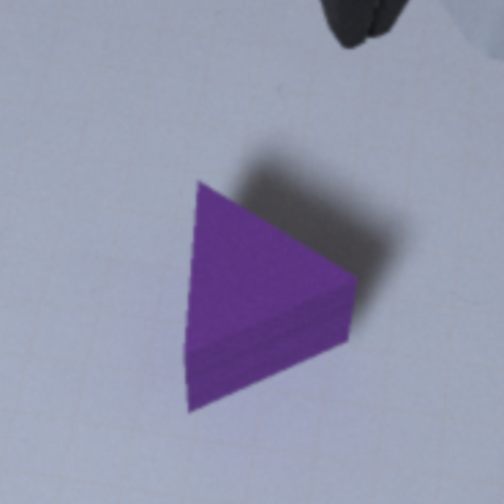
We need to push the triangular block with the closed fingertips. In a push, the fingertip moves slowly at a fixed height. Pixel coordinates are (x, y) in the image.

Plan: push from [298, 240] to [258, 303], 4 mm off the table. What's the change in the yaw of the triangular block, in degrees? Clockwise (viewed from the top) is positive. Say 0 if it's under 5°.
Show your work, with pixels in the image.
In the image, it goes mostly down.
The center of mass is at [245, 302]. Projected to the push's height, it's at [245, 327].
The push's line passes through the center of mass.
Pushing down, through the center of mass, slides it with almost no turn.
Answer: 0
